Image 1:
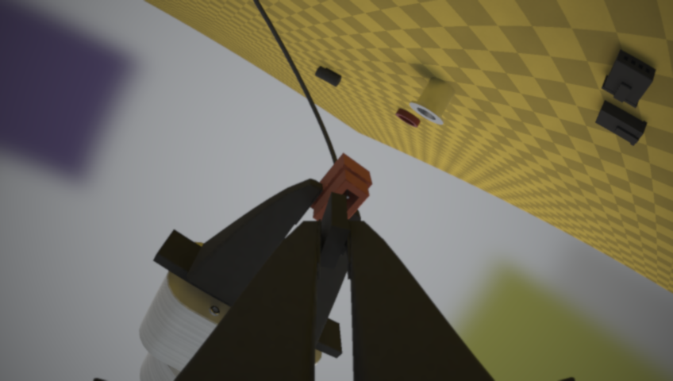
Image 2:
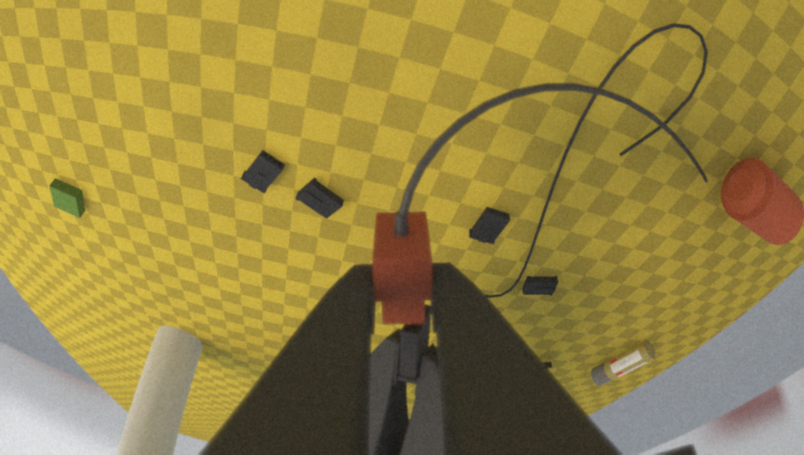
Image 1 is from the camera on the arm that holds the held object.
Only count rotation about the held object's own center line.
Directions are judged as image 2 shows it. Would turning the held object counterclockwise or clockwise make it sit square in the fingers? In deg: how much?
17° clockwise
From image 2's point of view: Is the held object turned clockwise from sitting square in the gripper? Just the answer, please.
No
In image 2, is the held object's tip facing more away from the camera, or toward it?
Toward
